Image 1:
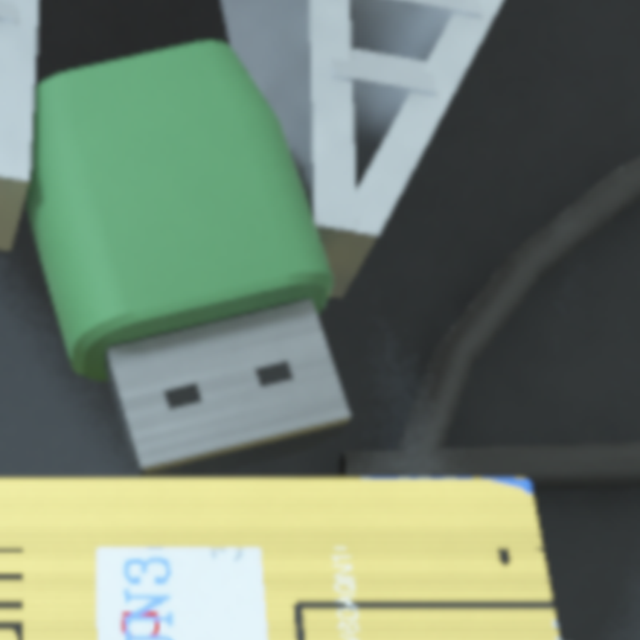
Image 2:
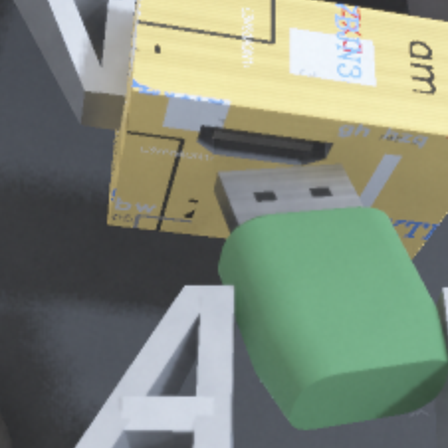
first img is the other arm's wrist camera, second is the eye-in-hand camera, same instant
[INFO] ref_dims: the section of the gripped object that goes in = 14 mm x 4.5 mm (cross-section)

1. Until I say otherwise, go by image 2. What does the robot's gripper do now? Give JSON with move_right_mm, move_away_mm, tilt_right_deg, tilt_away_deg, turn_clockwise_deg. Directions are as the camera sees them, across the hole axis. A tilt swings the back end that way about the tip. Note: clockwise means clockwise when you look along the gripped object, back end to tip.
{"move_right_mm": -1.4, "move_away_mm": 1.1, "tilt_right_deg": -18, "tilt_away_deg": 11, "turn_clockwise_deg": -1}
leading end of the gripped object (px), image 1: (242, 457)
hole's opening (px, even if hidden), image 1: (262, 536)
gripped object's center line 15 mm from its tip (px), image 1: (179, 254)
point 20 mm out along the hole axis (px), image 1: (243, 294)
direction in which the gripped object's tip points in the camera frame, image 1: [0.26, 0.94, -0.24]
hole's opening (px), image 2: (263, 147)
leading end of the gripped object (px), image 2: (275, 181)
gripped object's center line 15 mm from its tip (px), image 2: (323, 287)
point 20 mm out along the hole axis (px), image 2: (262, 312)
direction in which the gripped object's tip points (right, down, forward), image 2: [-0.30, -0.73, 0.61]
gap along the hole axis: 5.2 mm
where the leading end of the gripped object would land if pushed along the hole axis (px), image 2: (275, 141)
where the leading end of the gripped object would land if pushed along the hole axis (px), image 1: (247, 524)
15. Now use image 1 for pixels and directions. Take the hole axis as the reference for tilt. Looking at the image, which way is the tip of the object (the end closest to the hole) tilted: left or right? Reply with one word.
right
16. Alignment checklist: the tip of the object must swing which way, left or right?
left
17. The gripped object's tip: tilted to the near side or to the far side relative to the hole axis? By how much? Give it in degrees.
17 degrees to the far side
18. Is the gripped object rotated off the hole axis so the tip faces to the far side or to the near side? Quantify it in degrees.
17 degrees to the far side
